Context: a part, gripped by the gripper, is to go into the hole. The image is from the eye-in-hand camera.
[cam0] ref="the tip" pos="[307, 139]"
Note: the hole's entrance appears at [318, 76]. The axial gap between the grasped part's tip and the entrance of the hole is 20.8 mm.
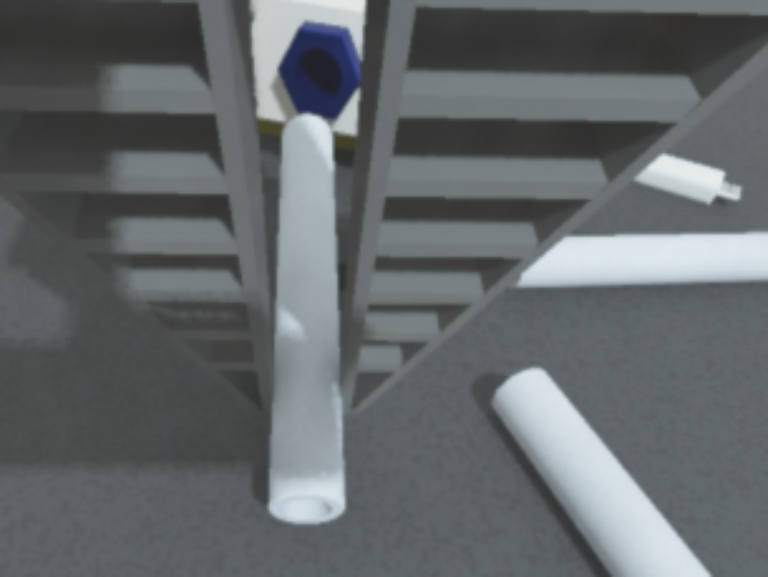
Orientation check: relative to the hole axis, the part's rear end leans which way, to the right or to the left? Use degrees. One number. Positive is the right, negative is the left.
16
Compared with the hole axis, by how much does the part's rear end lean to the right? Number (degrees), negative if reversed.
16
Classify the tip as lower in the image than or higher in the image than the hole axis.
Lower
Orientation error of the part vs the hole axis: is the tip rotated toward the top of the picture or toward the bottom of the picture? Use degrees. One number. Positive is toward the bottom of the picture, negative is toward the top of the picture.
-9
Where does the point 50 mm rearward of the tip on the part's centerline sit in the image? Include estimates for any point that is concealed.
[307, 279]
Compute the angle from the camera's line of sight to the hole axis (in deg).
25°
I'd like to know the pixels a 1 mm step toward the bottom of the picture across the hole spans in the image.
4.1
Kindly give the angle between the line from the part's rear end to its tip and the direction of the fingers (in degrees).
90°
